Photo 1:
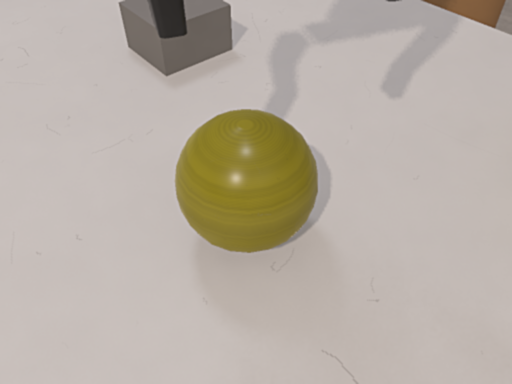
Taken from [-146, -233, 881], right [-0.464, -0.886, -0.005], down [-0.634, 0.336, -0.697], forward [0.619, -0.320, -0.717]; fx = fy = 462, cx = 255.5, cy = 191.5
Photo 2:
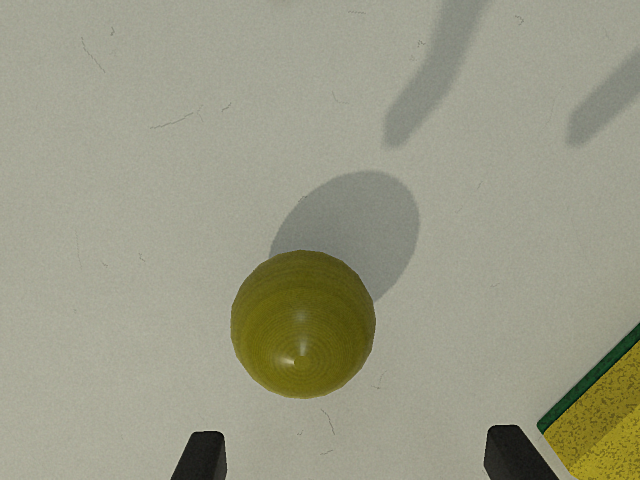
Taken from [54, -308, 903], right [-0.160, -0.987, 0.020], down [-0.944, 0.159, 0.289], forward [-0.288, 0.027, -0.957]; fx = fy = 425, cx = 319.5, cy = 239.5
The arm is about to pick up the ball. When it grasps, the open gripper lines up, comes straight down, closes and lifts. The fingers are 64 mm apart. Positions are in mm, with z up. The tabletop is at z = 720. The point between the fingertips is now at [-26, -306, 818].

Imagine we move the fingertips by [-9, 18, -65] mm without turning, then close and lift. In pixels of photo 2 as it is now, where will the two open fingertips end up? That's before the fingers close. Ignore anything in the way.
[218, 354] and [379, 351]

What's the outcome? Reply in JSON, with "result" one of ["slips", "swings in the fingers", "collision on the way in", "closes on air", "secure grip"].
{"result": "secure grip"}
